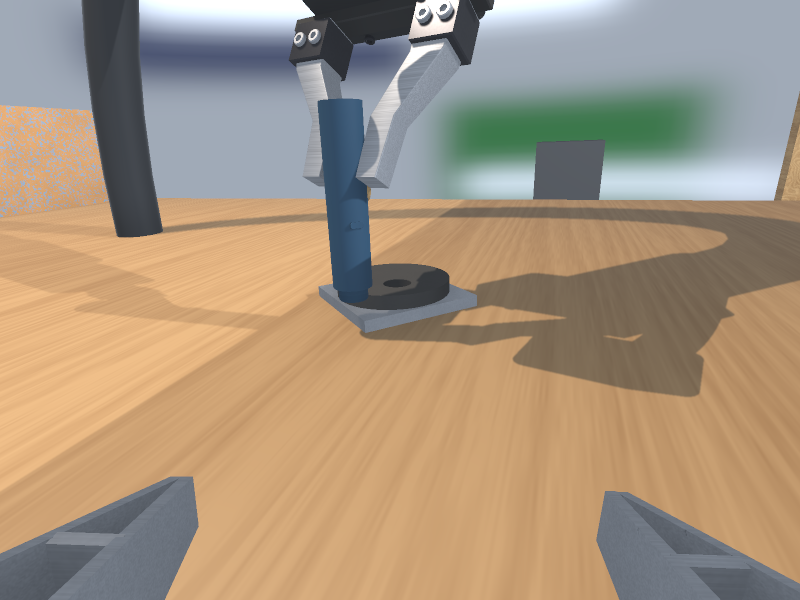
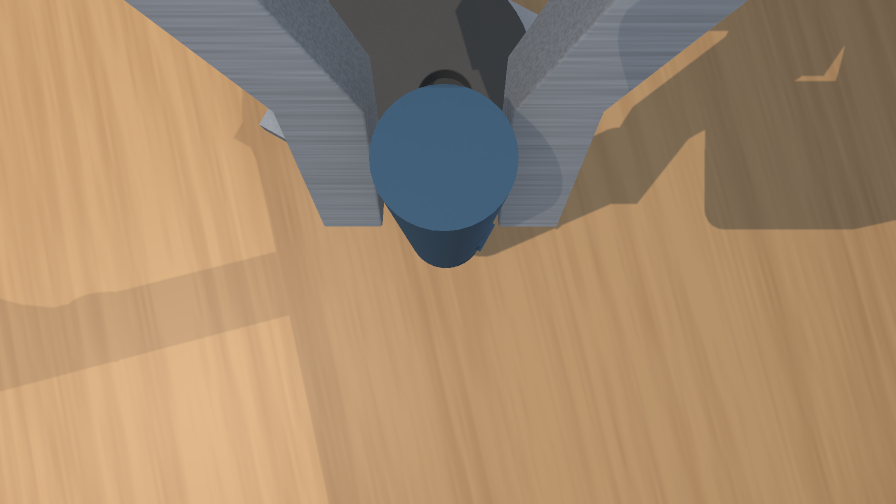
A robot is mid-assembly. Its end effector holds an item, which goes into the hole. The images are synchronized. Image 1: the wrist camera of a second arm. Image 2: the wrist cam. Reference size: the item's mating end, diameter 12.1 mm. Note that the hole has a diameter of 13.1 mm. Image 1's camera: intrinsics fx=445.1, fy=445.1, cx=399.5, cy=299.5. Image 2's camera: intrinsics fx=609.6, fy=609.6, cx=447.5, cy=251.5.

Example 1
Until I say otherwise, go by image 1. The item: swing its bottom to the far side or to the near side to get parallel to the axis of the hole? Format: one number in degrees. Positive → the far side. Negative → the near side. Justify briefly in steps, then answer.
If it were straight, the item would be seen about 71° from end-on
It's seen about 71° from end-on
Its tail end leans 71 - 71 = 0°
Answer: 0
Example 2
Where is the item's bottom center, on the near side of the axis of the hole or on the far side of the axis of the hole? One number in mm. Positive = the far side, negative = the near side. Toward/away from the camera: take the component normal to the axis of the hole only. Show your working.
Image 1: bottom at (353, 298), hole at (397, 282)
Image 2: bottom at (446, 234), hole at (445, 96)
Let g be the gap along the axis, d the offset away from image 1's camera, and s the offset to the right in image 1
s ≈ -19.4 mm
In image 1 it looks -5.6 mm out along the axis: 0.96 g + 0.29 d + 0.01 s = -5.6
In image 2 it looks -30.6 mm out along the axis: 0.33 g + 0.78 d + 0.54 s = -30.6
Solving: g = 2.5 mm, d = -26.8 mm
Answer: -26.8
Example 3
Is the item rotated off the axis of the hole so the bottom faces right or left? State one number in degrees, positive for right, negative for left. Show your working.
Bottom at (353, 298)
50 mm back along its center line: (345, 172)
If it were straight, that would be at (344, 172)
The difference has a component of 0.5 px right
At about 2.68 px/mm, that's 0.5 / 2.68 = 0.2 mm
Its tail end leans asin(0.2 / 50) = 0° that way
Answer: 0
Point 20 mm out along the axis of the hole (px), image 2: (444, 63)
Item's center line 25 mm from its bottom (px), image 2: (445, 219)
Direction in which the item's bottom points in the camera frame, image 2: [0.00, 0.08, 1.00]
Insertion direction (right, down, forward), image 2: [0.00, 0.08, 1.00]
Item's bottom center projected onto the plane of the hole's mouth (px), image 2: (446, 235)
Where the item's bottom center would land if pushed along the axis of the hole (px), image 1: (354, 304)
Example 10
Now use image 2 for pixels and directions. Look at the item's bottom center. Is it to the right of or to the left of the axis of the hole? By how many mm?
0.2 mm right
